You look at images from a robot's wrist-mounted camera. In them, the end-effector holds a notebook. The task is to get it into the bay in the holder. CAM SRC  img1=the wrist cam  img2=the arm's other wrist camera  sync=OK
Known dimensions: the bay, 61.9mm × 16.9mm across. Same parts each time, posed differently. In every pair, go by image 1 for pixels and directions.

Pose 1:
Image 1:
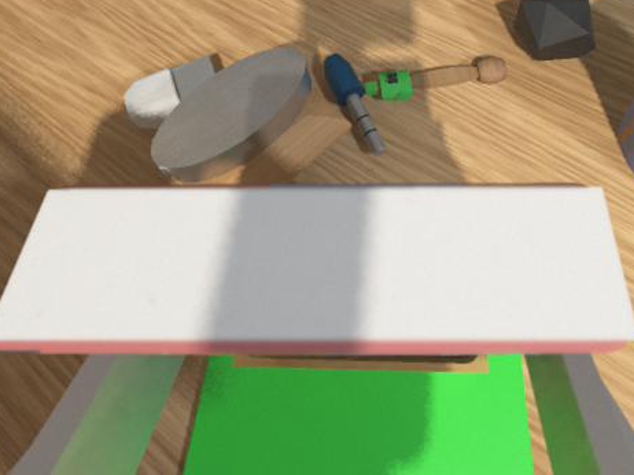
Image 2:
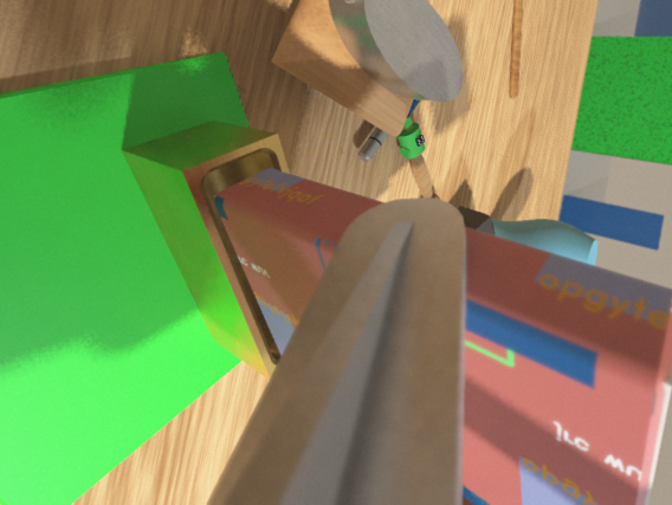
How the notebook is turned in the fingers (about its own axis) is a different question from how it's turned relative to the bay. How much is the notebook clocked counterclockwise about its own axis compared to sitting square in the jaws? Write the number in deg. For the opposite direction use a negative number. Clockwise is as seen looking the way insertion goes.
0.0

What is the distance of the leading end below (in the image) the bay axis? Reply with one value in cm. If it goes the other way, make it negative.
+0.04

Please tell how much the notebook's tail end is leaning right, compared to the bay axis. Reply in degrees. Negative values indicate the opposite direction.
-0.4

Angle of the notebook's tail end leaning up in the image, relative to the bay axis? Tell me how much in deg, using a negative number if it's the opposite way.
-1.5

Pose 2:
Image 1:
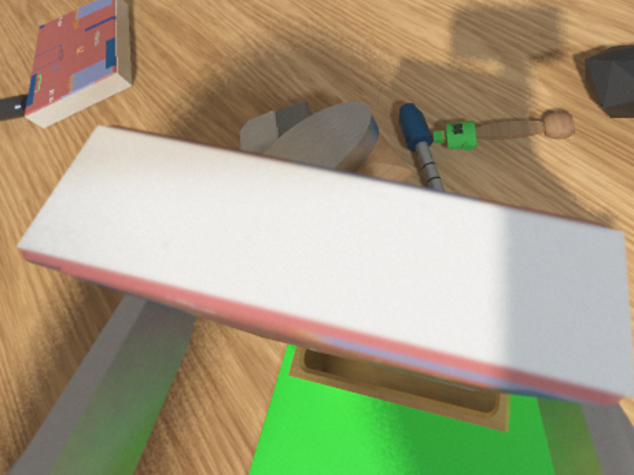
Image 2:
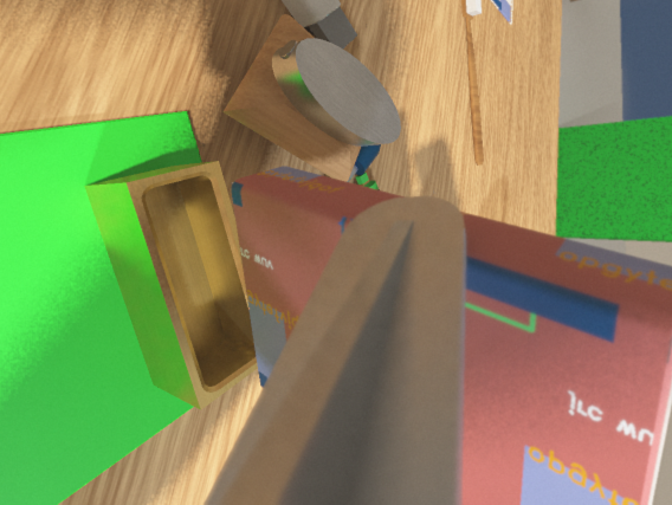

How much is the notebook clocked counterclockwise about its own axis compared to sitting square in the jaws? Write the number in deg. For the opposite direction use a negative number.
-11.8

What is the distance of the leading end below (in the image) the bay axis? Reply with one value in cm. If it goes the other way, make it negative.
-0.37

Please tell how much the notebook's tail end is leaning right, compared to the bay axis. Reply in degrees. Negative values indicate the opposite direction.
+12.4

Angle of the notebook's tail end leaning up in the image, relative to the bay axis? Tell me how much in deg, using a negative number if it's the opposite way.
-3.4

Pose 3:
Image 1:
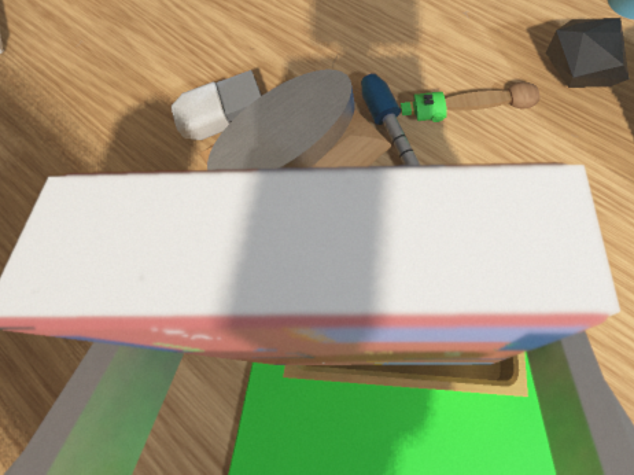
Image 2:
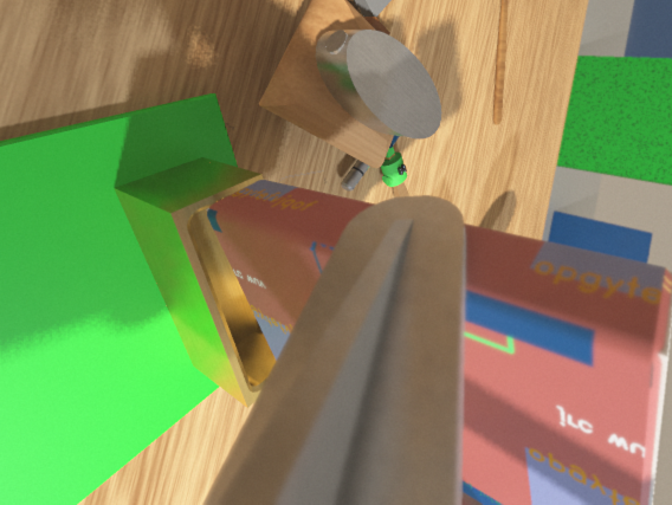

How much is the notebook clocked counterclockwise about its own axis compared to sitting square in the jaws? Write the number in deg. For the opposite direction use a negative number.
0.0

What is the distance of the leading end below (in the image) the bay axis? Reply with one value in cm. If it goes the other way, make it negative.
-0.12

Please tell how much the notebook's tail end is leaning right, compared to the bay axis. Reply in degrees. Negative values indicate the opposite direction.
-3.3

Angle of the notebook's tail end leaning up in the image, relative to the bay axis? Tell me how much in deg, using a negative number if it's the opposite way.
+0.2

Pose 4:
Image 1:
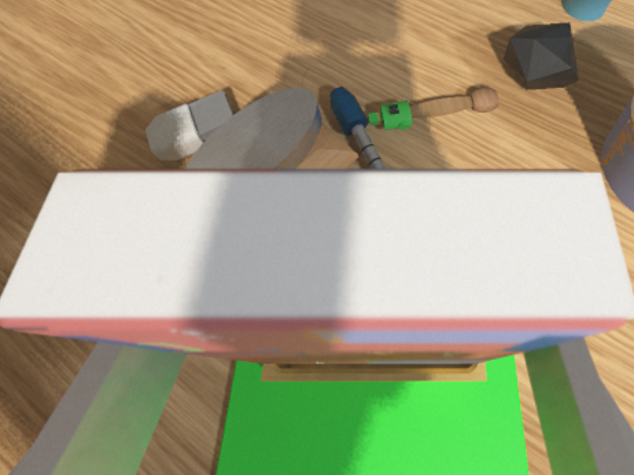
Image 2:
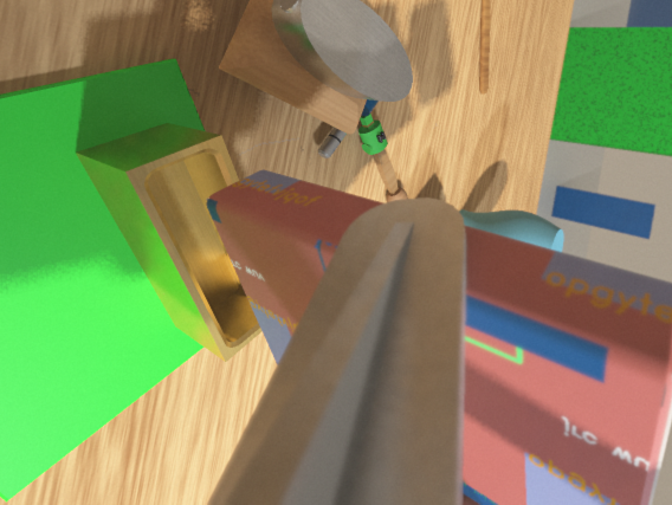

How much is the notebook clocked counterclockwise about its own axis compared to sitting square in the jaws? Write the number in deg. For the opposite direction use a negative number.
0.0

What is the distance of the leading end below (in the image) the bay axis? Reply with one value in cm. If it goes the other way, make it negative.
0.00

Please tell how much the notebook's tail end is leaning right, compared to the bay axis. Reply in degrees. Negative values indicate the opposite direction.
0.0

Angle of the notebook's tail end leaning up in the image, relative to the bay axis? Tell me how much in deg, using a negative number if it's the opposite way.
0.0
